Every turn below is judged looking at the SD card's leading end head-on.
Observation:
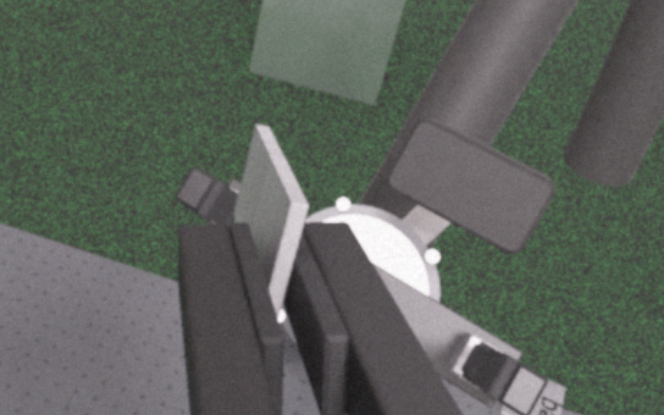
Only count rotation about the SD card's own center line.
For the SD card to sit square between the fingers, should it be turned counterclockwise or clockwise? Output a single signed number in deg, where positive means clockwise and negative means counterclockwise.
13

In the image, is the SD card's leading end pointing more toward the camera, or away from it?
away

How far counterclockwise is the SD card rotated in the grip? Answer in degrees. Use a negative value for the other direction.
13
